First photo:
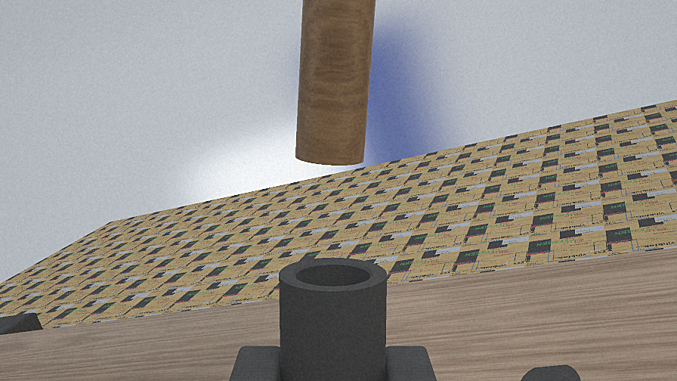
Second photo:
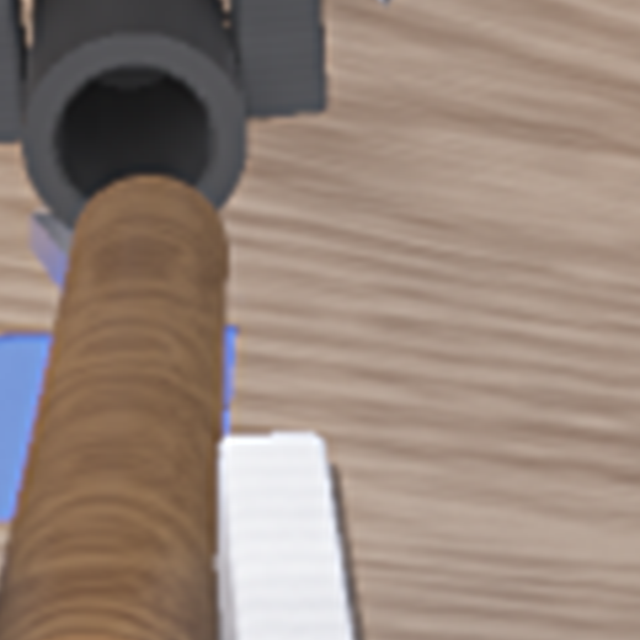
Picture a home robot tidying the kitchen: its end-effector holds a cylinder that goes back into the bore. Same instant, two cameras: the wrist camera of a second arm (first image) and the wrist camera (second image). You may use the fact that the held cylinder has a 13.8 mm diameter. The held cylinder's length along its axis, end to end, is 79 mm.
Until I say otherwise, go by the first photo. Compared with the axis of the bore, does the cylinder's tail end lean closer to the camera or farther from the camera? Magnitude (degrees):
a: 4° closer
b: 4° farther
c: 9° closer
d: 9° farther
a
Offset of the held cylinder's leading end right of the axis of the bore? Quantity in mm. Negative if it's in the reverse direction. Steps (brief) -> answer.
Leading end at [329, 158], bore at [332, 273]
Gap along the axis ≈ 23.5 mm
Pushed straight in, it lands at [329, 270]
Its miss has a component of 3.3 px left
Scale that way ≈ 4.86 px/mm
Offset = 3.3 / 4.86 = 0.7 mm
Final answer: -0.7
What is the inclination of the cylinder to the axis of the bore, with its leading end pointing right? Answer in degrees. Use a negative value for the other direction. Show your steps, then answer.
Leading end at [329, 158]
20 mm back along its center line: [335, 56]
If it were straight, that would be at [329, 56]
The difference has a component of 6.4 px right
At about 5.16 px/mm, that's 6.4 / 5.16 = 1.2 mm
Its tail end leans asin(1.2 / 20) = 3° that way, so its leading end points left
Final answer: -3
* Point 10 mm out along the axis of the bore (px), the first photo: [332, 225]
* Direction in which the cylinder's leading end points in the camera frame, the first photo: [-0.06, 0.97, 0.24]
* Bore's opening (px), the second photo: [135, 143]
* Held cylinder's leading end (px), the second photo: [150, 251]
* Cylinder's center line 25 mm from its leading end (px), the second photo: [137, 360]
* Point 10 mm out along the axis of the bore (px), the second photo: [137, 180]
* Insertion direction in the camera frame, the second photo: [-0.01, -0.44, 0.90]
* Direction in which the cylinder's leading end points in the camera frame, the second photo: [0.06, -0.39, 0.92]
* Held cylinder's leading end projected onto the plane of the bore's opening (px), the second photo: [143, 156]
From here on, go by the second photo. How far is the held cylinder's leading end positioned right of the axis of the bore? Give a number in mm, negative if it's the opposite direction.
0.7
